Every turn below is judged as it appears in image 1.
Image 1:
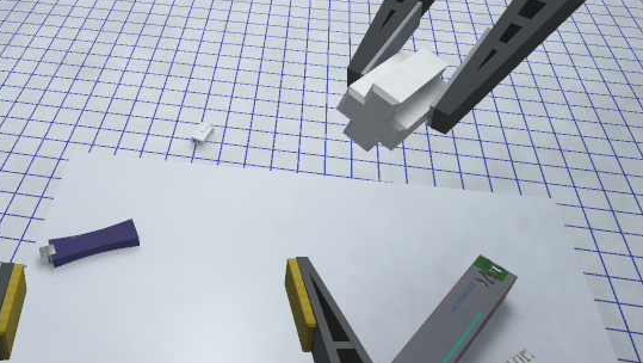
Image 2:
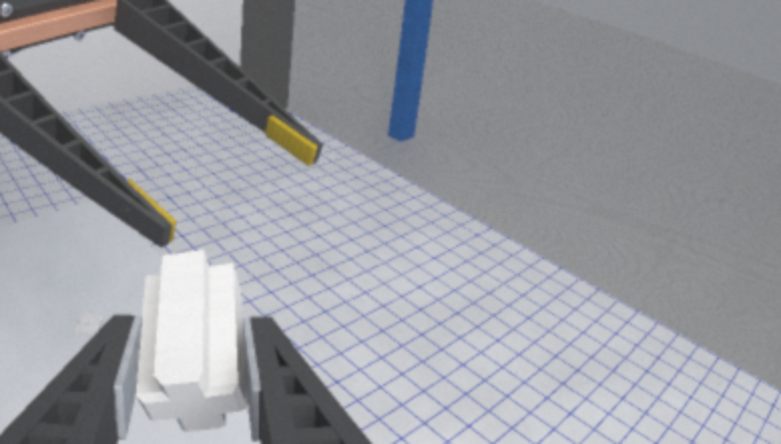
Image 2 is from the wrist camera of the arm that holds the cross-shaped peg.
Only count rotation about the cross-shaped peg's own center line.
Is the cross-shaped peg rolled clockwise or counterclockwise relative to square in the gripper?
Clockwise

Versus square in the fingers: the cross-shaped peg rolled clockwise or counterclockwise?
Clockwise
